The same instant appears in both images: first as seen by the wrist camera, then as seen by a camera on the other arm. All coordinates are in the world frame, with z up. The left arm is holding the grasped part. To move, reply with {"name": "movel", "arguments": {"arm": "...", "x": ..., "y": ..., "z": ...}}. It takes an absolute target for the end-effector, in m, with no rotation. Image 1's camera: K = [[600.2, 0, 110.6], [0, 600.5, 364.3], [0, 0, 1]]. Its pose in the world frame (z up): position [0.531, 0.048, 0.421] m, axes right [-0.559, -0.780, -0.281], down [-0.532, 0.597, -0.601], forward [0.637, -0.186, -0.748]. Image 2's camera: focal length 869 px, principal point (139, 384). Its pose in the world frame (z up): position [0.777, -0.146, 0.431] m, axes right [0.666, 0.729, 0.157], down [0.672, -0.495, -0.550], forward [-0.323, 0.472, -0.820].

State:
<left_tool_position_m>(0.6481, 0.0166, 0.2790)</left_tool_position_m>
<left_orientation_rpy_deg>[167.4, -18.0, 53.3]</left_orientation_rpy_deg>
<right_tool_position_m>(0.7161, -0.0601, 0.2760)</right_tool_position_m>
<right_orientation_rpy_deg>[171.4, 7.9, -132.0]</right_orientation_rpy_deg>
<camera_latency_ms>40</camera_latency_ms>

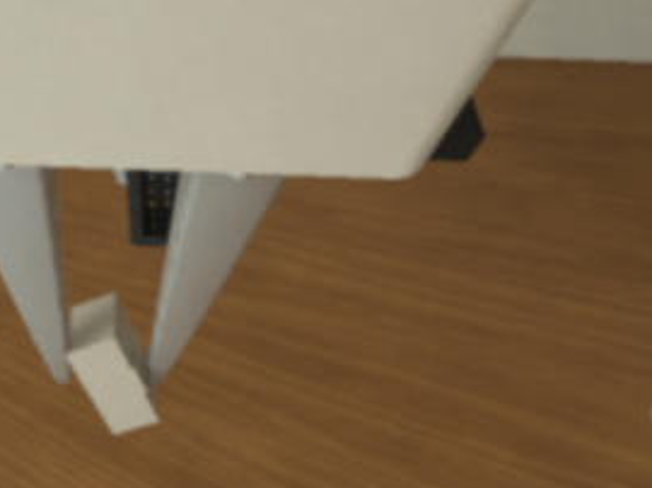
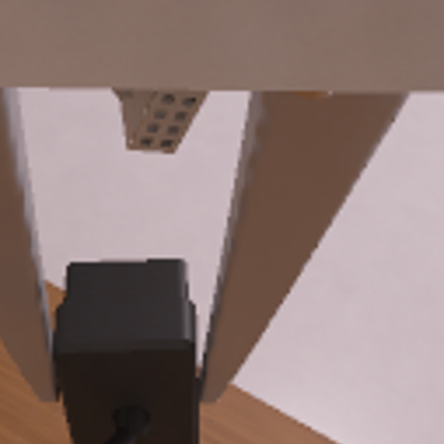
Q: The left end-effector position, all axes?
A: (0.6481, 0.0166, 0.2790)

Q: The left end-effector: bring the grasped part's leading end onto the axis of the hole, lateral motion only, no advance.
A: {"name": "movel", "arguments": {"arm": "left", "x": 0.6427, "y": 0.0104, "z": 0.2716}}
